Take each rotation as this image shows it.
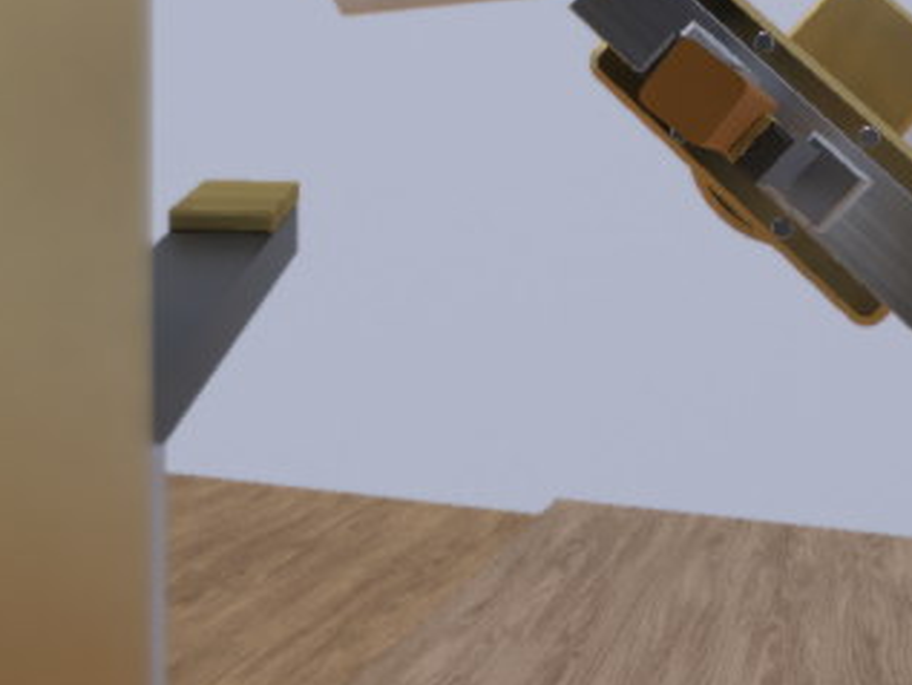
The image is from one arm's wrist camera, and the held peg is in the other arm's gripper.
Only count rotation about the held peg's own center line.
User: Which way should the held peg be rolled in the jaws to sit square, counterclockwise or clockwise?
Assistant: Clockwise
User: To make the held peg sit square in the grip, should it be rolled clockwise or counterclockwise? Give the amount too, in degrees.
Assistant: Clockwise, 5 degrees
